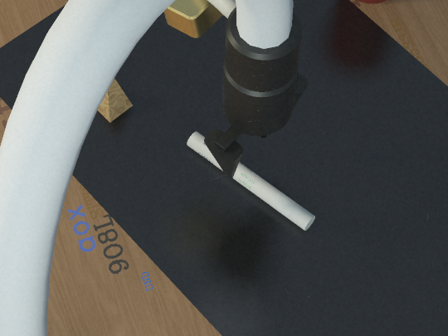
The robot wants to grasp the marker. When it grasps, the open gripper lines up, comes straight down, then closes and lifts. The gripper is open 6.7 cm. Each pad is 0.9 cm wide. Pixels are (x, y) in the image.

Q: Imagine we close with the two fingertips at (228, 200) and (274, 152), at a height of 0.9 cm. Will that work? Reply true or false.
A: true
